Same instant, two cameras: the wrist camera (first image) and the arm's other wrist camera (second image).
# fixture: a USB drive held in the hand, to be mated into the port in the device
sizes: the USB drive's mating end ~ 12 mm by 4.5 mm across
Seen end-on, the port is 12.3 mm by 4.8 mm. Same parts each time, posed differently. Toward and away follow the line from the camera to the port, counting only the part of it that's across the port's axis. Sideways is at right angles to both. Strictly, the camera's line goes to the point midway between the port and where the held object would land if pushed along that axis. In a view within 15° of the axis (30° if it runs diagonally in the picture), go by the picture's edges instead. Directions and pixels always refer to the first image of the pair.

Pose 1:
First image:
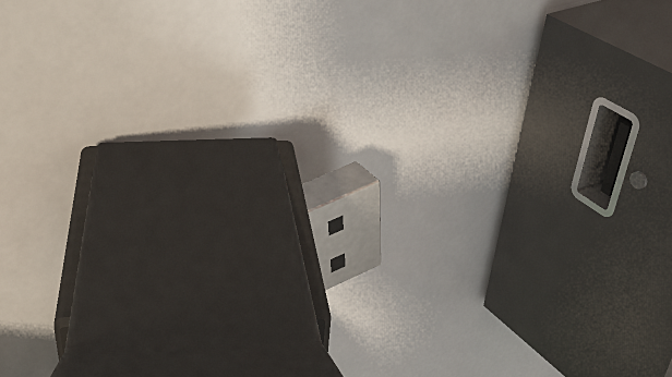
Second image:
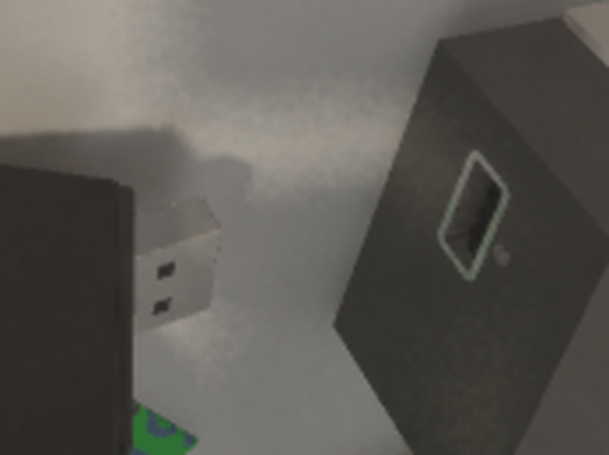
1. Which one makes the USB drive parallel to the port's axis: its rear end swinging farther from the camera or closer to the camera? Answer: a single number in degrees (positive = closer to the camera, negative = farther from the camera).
6
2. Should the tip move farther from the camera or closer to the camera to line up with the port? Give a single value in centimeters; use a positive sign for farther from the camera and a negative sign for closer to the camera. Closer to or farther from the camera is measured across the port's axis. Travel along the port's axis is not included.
-0.3
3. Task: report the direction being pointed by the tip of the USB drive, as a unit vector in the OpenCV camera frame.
[0.89, -0.37, 0.27]

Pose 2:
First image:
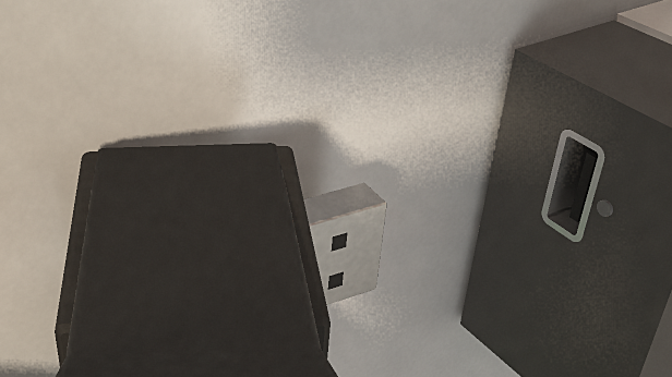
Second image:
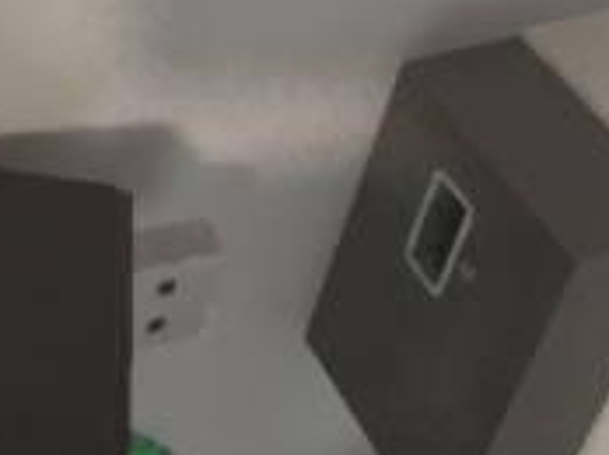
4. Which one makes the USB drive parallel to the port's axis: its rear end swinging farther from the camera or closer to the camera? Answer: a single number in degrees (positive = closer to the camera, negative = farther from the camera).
3
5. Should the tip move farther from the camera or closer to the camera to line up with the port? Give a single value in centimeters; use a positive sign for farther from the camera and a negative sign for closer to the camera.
0.1
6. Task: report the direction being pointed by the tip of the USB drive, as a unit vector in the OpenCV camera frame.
[0.92, -0.24, 0.32]

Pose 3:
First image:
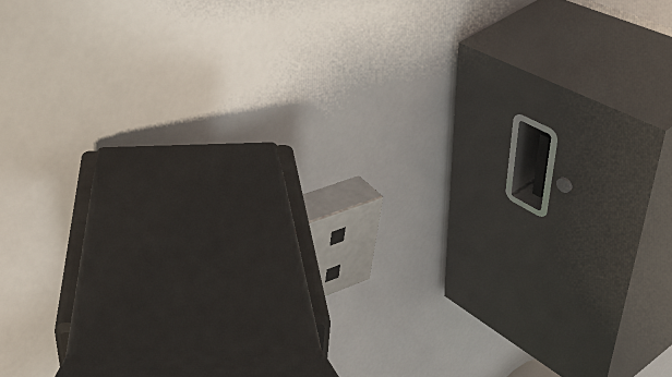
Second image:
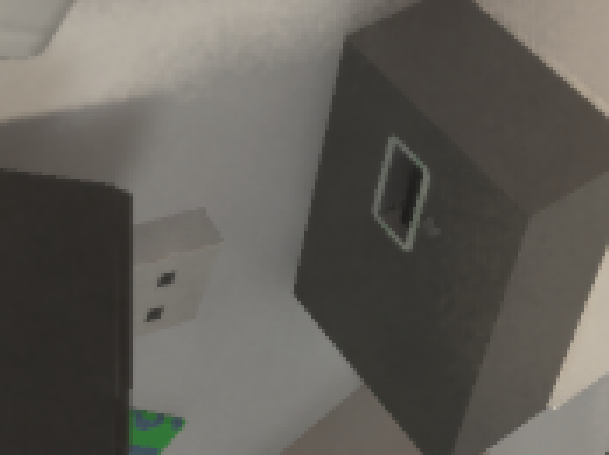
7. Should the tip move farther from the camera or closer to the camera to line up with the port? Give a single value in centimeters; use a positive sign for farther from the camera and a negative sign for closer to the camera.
0.6
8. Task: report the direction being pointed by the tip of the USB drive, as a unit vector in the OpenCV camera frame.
[0.88, -0.28, 0.38]

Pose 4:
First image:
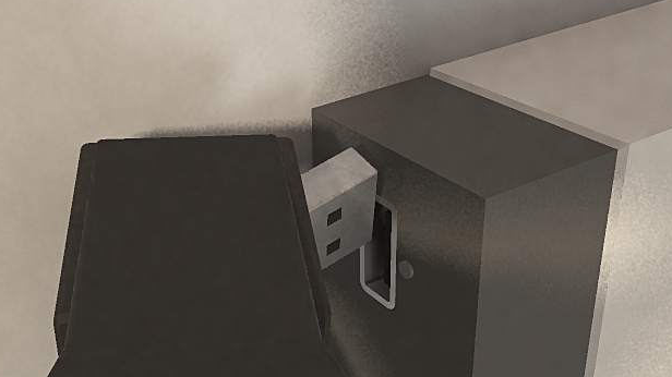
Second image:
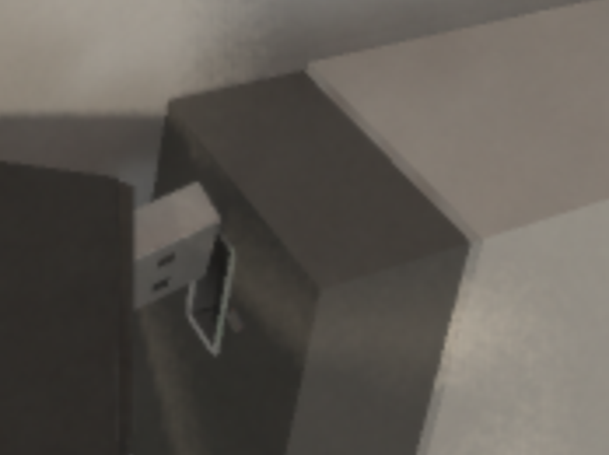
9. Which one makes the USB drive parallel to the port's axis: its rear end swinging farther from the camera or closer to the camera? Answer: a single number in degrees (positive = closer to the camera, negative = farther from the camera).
7
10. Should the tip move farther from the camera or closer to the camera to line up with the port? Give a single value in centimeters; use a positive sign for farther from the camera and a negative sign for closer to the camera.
0.5
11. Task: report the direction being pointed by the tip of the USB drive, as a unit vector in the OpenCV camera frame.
[0.84, -0.46, 0.28]

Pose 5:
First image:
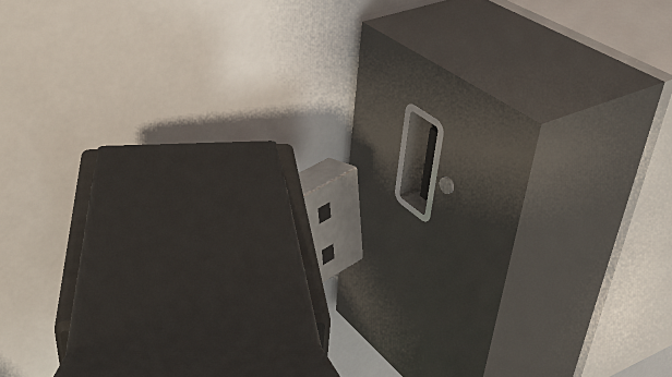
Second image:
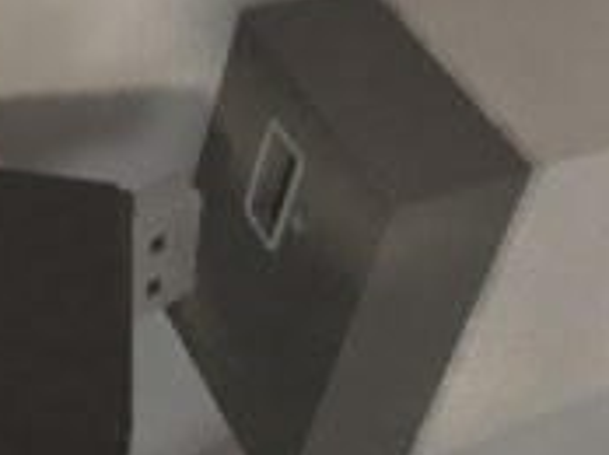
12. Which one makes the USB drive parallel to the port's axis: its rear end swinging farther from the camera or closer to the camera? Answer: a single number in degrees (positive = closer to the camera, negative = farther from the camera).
-8
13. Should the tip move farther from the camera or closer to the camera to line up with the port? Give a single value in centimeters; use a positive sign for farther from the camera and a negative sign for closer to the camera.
-0.1
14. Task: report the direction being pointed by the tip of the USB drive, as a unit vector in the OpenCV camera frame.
[0.78, -0.38, 0.50]
